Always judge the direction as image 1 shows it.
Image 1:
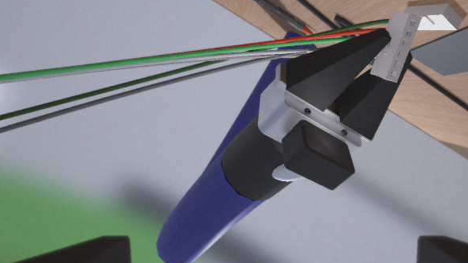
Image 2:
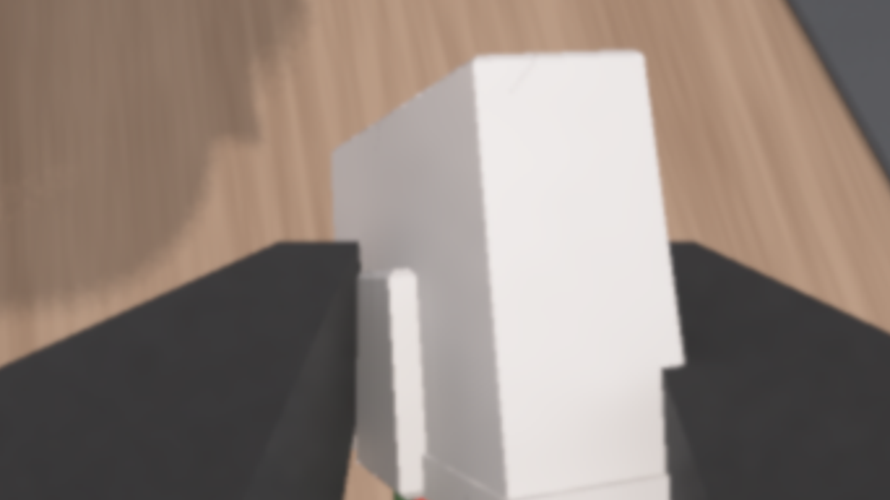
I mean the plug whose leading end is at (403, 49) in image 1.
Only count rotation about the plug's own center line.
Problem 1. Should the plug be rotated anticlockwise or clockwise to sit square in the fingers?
clockwise
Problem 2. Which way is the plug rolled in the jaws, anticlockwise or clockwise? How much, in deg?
18° anticlockwise
